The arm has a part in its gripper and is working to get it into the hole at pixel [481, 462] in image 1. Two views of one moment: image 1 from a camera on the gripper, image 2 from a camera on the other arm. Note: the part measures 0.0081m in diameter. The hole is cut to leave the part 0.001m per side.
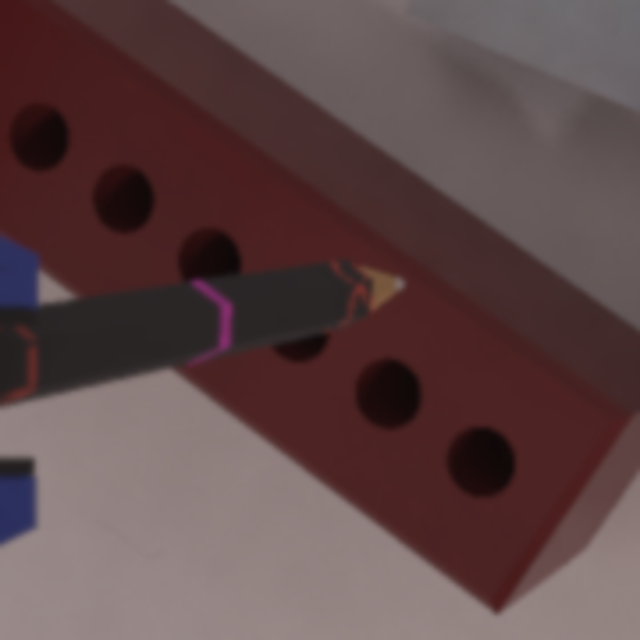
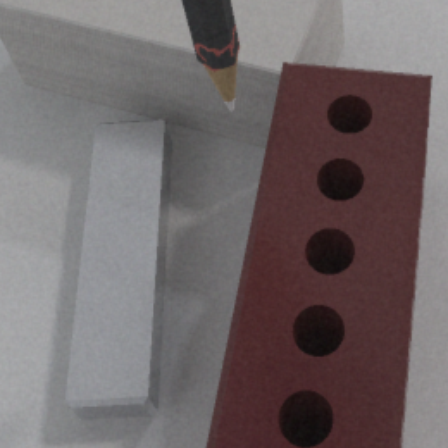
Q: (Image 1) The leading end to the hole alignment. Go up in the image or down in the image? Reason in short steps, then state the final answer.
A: Leading end at (401, 282), hole at (481, 462)
Gap along the axis ≈ 24.6 mm
Pushed straight in, it lands at (462, 271)
Its miss has a component of 186.5 px up in the image
Scale that way ≈ 7.28 px/mm
Offset = 186.5 / 7.28 = 25.6 mm
Answer: down
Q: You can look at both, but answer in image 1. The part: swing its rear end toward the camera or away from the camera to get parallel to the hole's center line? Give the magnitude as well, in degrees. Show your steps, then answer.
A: If it were straight, the part would be seen about 20° from end-on
It's seen about 20° from end-on
Its rear end leans 20 - 20 = 0°
Answer: 0 degrees
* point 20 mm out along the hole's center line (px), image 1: (433, 485)
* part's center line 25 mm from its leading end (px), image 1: (325, 297)
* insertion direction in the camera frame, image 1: [0.34, -0.12, 0.93]
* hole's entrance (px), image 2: (349, 114)
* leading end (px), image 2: (231, 110)
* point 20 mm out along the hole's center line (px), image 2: (347, 62)
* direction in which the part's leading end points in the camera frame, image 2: [0.07, 0.62, 0.78]
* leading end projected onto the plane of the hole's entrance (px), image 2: (245, 170)
